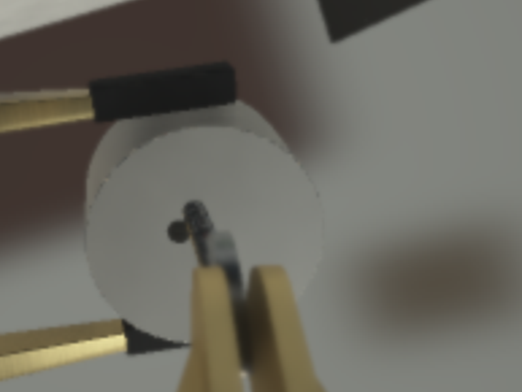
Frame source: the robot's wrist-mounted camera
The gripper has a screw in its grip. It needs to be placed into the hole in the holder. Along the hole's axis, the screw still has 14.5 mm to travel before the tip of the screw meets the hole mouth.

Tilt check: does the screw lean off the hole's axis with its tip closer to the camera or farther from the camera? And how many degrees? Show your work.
Tip at [194, 211]
30 mm back along its center line: [218, 276]
If it were straight, that would be at [223, 303]
The difference has a component of 26.5 px closer to the camera
At about 6.88 px/mm, that's 26.5 / 6.88 = 3.9 mm
Its tail end leans asin(3.9 / 30) = 7° that way, so its tip points farther from the camera
=> Farther, 7°
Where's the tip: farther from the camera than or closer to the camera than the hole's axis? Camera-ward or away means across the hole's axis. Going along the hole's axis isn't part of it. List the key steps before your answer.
Tip at [194, 211], hole at [179, 231]
Gap along the axis ≈ 14.5 mm
Pushed straight in, it lands at [184, 179]
Its miss has a component of 48.7 px closer to the camera
Scale that way ≈ 4.95 px/mm
Offset = 48.7 / 4.95 = 9.8 mm
=> Closer
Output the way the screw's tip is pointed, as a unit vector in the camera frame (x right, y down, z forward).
[0.00, -0.24, 0.97]
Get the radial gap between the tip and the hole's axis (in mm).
10.4 mm
